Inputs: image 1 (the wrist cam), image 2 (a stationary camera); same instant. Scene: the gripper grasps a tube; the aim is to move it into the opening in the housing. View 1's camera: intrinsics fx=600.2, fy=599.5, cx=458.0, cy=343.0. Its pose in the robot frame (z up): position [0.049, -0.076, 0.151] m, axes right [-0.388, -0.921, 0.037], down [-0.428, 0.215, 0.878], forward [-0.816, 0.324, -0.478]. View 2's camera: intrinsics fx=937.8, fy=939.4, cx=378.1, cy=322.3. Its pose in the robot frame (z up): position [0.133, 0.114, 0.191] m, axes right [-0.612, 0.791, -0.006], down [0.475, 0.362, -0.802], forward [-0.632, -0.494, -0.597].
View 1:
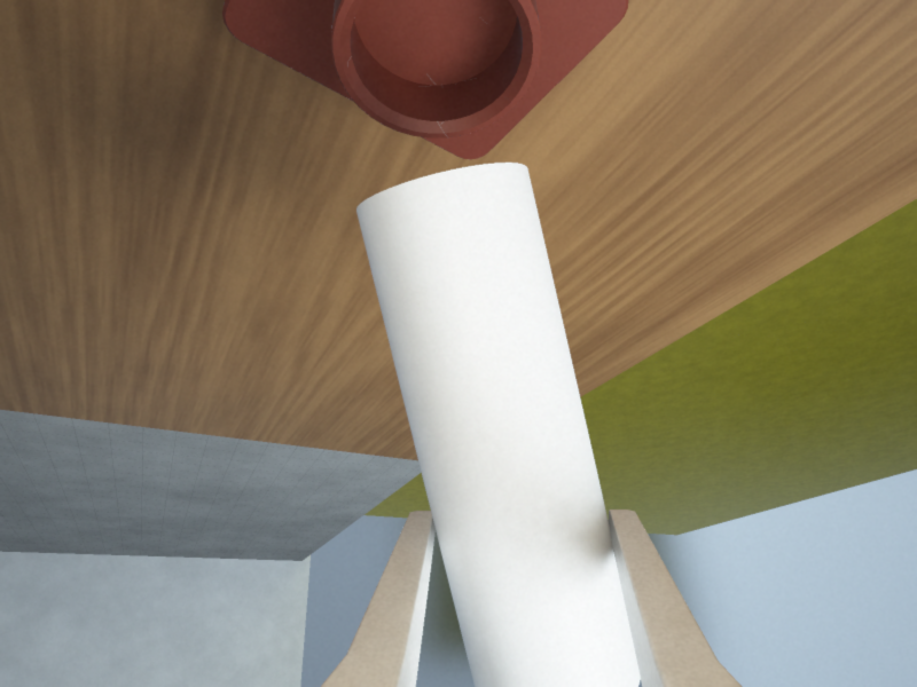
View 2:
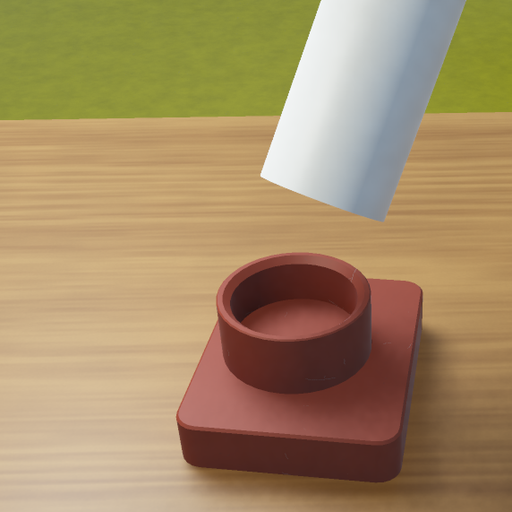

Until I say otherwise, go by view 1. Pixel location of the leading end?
(442, 191)
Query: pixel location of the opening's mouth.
(437, 58)
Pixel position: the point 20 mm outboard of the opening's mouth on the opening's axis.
(439, 123)
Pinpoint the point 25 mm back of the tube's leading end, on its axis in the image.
(469, 308)
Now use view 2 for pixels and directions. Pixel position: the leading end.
(322, 198)
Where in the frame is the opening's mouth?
(293, 293)
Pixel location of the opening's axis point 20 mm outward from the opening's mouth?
(289, 234)
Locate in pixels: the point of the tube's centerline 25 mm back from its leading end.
(353, 112)
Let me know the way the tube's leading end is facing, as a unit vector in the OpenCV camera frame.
[-0.35, 0.93, 0.15]
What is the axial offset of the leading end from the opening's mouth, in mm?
28.1
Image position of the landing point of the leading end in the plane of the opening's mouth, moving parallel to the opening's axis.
(326, 282)
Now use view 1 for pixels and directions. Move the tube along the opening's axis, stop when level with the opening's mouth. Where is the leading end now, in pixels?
(439, 100)
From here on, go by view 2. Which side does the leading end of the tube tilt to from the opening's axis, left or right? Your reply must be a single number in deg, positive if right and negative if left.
-23
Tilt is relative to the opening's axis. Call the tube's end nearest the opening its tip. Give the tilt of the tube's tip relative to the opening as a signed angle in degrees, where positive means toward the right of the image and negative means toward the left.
-23°
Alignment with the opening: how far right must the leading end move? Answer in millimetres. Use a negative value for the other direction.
-9.8
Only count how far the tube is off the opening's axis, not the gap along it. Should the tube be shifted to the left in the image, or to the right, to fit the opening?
It should be shifted to the left.
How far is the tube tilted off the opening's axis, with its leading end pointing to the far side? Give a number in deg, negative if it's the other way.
-26
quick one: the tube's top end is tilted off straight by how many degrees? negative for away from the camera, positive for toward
-26°
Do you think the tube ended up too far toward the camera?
No
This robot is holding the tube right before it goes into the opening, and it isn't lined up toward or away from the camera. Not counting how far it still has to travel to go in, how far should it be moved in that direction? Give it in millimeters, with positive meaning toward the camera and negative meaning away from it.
+4.5 mm
